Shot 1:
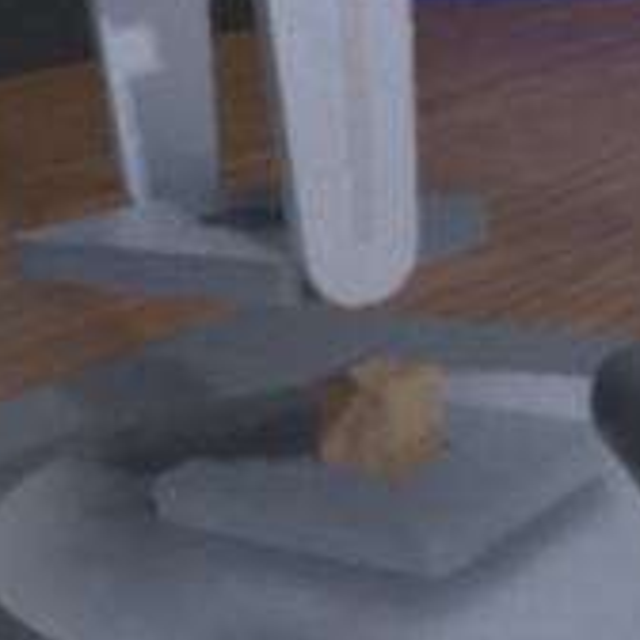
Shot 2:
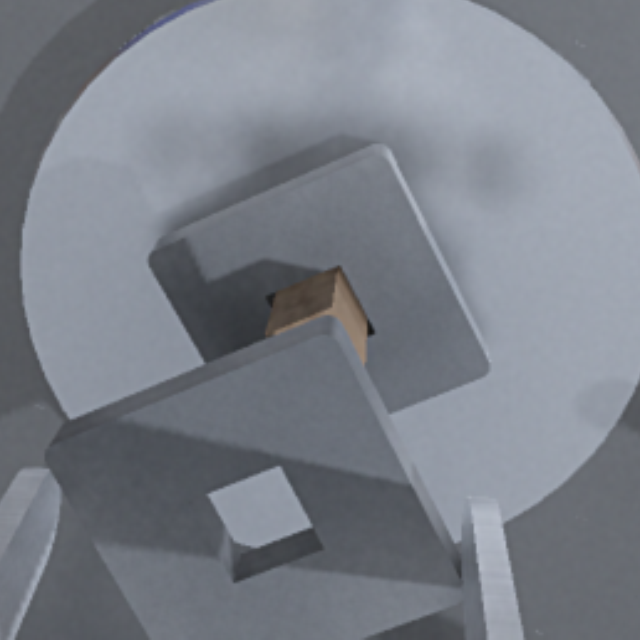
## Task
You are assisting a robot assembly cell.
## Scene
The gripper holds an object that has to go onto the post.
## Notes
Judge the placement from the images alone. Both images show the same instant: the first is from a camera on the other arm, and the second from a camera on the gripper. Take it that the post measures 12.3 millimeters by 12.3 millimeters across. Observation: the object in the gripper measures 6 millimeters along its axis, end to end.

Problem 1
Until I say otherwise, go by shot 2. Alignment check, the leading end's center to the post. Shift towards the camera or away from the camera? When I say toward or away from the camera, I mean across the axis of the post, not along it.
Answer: Towards

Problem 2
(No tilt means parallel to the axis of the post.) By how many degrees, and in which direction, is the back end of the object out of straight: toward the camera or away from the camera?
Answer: 2°, toward the camera

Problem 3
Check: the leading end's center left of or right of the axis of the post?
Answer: Left

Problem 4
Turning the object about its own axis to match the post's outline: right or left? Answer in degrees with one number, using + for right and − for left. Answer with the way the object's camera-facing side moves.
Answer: 0

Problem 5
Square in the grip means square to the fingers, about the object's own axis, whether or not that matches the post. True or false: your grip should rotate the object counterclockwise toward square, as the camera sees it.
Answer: False

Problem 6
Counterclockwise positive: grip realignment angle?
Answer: -29°
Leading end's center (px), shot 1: [256, 260]
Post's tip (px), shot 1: [376, 373]
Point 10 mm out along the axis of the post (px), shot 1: [371, 303]
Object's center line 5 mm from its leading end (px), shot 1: [253, 223]
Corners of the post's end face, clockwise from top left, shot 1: [314, 381], [365, 357], [439, 366], [388, 391]
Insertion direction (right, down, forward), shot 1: [0.09, 0.97, 0.21]
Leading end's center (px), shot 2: [262, 497]
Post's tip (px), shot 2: [315, 351]
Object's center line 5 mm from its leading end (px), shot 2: [257, 521]
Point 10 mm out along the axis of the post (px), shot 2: [309, 388]
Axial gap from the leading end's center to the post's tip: 17 mm
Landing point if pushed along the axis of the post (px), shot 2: [277, 422]
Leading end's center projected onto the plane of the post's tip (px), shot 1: [267, 383]

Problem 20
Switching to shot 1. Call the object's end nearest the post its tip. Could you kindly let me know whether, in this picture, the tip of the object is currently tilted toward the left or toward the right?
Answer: The tip is tilted toward the left.
